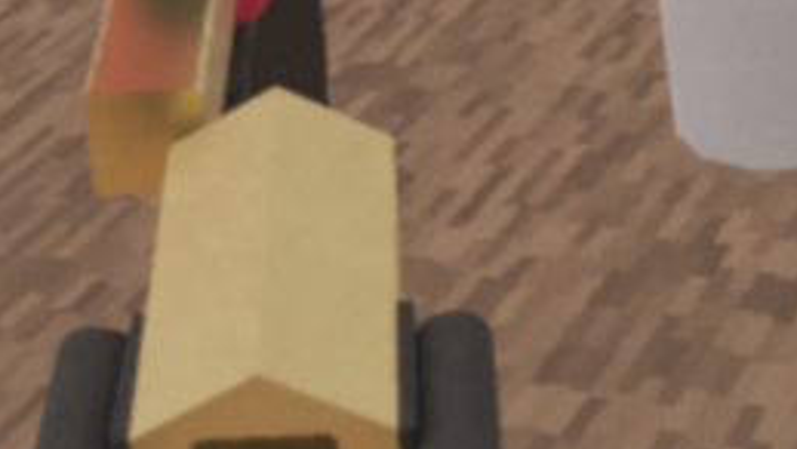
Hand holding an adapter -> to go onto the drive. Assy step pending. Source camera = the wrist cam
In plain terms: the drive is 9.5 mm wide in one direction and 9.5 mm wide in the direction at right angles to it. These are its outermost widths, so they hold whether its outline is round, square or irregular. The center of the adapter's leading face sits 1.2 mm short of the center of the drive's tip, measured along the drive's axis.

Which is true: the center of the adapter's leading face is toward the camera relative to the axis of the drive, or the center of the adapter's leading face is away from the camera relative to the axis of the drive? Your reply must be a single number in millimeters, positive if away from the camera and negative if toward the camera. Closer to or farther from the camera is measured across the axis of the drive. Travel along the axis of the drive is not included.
2.2

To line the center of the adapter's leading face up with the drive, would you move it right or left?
Left

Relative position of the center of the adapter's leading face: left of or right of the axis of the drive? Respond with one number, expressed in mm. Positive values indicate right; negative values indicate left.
11.5

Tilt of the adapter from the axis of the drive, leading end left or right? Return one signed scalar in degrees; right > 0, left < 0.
-0.8

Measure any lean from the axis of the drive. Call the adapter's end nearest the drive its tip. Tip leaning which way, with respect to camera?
Toward the camera.

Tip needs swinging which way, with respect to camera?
Away from the camera.

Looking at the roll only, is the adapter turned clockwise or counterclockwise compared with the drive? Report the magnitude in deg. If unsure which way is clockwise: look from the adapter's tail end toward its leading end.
Counterclockwise, 0.2 deg

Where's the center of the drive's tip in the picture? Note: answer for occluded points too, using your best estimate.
(148, 143)

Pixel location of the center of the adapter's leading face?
(286, 193)

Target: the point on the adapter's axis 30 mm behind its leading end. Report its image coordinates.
(272, 432)

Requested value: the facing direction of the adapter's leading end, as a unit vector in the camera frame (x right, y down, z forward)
[-0.02, -0.57, 0.82]

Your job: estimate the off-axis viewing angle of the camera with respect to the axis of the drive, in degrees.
29.3 deg

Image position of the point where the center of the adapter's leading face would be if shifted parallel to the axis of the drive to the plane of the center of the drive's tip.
(286, 185)

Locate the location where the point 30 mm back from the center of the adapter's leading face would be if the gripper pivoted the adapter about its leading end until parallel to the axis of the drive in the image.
(270, 410)

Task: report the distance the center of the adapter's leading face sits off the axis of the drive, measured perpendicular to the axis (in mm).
11.7 mm

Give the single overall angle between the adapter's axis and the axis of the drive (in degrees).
3.8 deg
